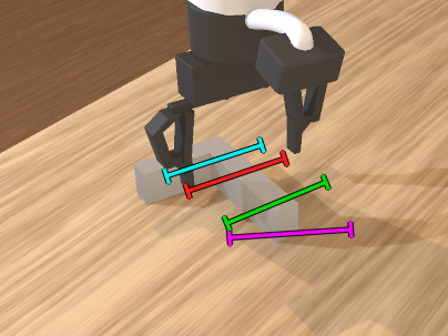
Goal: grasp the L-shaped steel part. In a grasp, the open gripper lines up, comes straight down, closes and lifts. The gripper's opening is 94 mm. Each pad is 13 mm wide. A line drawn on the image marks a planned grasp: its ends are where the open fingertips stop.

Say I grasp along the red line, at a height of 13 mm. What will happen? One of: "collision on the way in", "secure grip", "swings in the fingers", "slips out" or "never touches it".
secure grip
